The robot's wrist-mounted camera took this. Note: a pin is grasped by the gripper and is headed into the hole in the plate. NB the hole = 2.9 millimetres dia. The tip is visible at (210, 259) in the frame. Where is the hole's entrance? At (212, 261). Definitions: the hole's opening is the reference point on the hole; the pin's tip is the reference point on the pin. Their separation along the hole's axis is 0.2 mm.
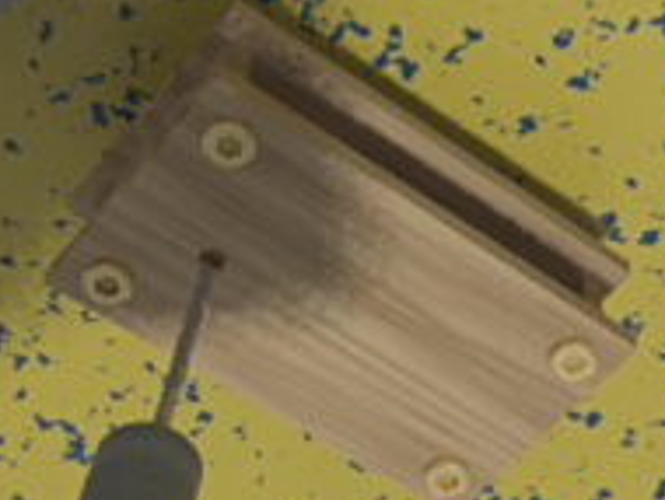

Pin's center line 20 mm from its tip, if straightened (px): (187, 371)
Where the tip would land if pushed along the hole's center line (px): (211, 258)
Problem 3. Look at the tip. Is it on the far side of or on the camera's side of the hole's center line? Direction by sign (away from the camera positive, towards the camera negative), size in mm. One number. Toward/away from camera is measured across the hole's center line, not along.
-0.4
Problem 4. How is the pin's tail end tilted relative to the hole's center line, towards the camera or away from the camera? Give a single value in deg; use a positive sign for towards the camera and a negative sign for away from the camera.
7
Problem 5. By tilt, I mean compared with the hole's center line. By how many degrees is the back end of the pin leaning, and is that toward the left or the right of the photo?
3°, toward the left.
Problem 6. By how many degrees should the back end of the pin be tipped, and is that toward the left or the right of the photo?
3°, toward the right.
